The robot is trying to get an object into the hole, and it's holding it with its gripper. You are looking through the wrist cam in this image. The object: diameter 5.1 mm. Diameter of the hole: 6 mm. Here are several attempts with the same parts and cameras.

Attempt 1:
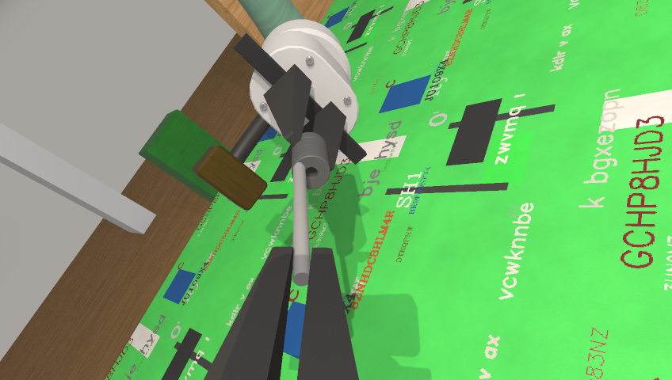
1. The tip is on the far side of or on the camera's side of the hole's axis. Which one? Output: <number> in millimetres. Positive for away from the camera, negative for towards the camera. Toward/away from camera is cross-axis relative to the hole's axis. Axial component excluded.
-5.4
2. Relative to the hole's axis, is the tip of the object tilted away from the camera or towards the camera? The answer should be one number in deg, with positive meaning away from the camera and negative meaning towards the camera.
0
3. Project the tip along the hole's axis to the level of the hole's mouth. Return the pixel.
[299, 162]

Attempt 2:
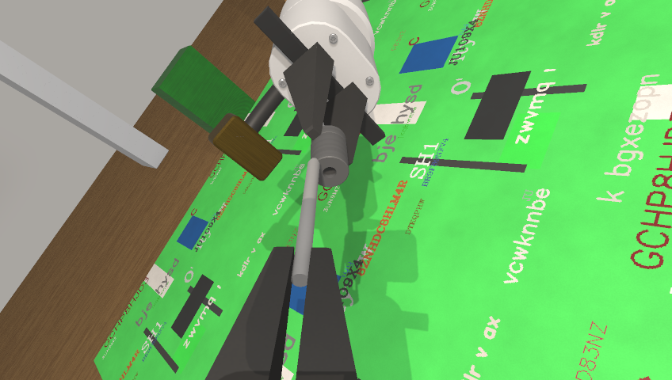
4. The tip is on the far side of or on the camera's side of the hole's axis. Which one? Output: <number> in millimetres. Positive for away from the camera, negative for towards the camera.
-6.5
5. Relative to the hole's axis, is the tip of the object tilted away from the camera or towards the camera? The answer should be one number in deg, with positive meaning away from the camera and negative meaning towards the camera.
+6
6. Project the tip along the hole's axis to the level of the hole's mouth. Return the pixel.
[314, 160]

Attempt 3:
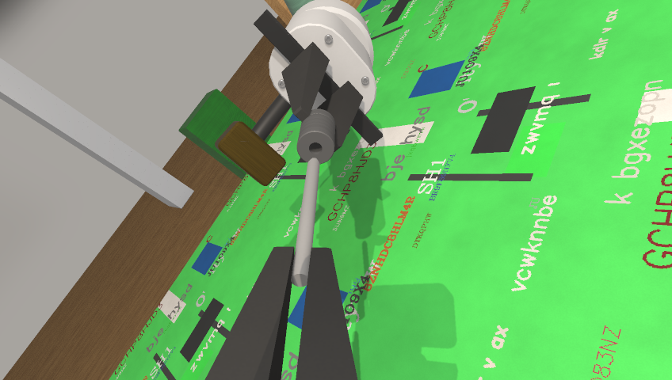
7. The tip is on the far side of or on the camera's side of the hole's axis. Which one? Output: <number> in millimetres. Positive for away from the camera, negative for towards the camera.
0.0
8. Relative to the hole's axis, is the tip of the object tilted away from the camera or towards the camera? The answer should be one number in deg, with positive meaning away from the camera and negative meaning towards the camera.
0
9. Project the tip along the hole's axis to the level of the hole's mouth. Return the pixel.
[315, 148]
